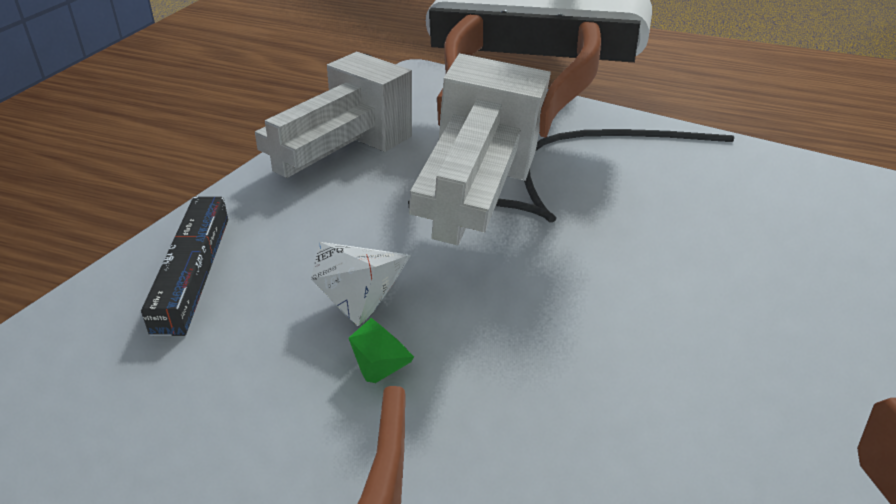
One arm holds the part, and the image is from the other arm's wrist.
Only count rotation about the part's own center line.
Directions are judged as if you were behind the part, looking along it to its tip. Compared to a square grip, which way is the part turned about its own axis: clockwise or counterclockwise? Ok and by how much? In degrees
Counterclockwise, 7°

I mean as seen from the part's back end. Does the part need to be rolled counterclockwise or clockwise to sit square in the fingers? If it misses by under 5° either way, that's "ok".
Clockwise
